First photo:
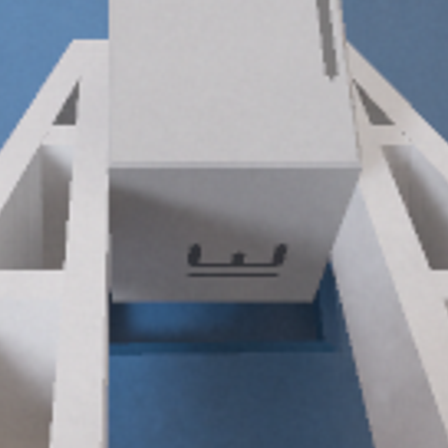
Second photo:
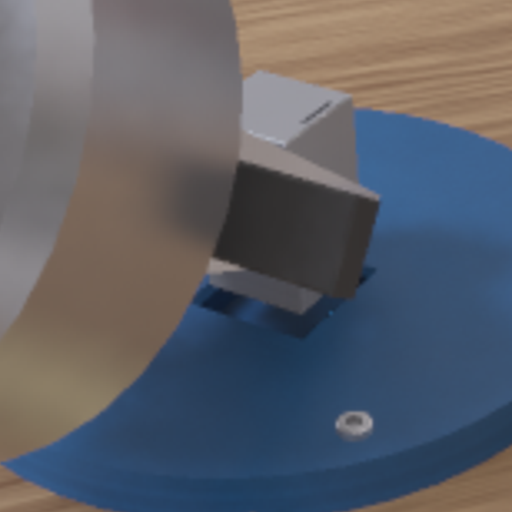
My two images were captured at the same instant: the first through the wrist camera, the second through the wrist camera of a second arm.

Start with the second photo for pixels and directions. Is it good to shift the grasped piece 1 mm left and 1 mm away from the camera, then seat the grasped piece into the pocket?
Not yet. That move goes the wrong way. Shift the grasped piece 1 mm left and 1 mm toward the camera. Then slide it straight in.
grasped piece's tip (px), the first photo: (207, 201)
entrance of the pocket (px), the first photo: (206, 222)
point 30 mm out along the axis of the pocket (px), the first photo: (225, 86)
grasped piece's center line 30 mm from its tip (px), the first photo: (226, 60)
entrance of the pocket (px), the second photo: (283, 285)
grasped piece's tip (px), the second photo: (287, 273)
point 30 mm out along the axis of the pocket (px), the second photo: (268, 128)
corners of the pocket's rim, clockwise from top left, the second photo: (196, 300), (268, 241), (367, 271), (300, 333)
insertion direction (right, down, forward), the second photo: [-0.01, 0.83, 0.56]
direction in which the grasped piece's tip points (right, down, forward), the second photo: [-0.01, 0.83, 0.56]
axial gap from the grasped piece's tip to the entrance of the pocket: 2 mm
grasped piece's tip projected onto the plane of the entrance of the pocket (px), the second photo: (288, 281)
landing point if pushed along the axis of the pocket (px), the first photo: (206, 207)
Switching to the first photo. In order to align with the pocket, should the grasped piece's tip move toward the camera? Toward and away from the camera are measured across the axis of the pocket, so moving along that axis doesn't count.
yes
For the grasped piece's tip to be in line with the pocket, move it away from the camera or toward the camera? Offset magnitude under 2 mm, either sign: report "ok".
ok
